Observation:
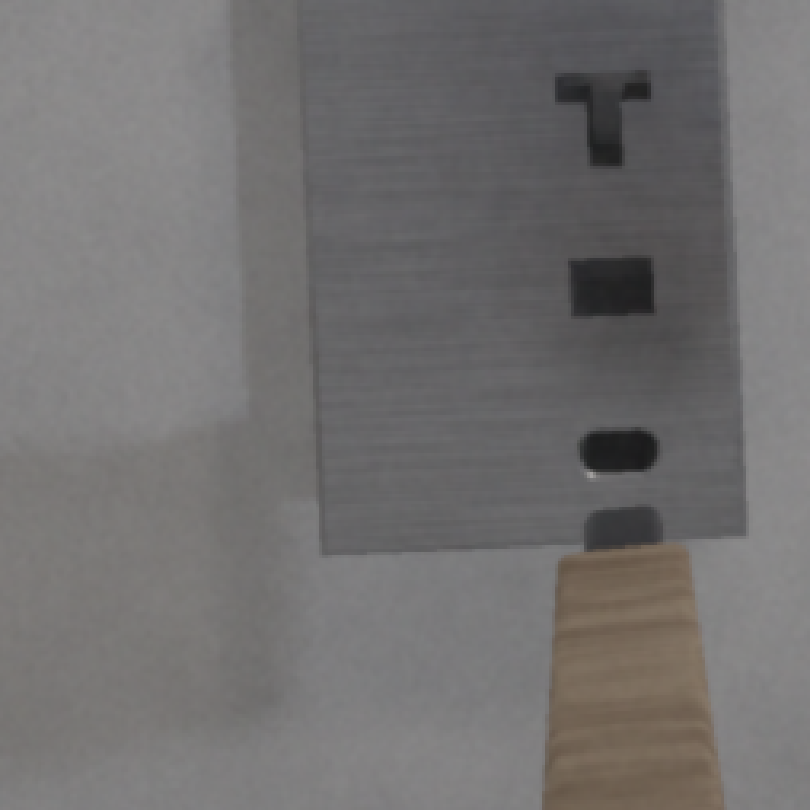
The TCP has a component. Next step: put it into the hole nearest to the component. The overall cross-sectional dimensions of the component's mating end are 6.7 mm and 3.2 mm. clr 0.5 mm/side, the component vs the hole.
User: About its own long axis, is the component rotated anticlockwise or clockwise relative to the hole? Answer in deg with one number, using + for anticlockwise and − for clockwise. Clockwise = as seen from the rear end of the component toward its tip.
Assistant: 2
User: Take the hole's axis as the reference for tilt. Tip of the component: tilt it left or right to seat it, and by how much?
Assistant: Right by 3°
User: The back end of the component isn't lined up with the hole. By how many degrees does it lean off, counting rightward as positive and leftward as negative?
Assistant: +3°
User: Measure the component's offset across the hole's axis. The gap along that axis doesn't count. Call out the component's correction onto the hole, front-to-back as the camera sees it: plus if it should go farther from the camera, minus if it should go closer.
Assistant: +1.0 mm
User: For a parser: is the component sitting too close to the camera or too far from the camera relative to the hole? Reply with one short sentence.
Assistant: It is too close to the camera.
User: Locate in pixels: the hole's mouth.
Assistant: (618, 453)
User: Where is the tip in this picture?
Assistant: (623, 525)
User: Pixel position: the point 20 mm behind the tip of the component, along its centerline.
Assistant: (629, 675)
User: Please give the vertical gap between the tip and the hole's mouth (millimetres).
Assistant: 15.2
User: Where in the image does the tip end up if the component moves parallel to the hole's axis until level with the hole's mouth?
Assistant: (627, 444)
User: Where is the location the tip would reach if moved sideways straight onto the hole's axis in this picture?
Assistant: (613, 535)
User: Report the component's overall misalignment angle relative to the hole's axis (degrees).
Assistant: 3
